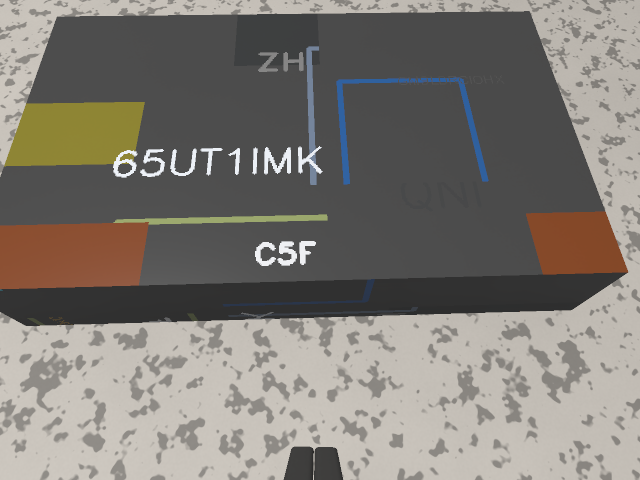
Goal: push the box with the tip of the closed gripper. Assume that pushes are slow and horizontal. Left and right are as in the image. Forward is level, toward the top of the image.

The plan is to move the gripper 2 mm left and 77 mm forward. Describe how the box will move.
It slides along with almost no turn.

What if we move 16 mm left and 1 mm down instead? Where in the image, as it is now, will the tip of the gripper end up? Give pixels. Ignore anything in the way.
[241, 464]

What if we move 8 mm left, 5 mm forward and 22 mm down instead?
[284, 445]

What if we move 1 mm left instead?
[308, 464]

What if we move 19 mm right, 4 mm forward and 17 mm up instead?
[414, 436]
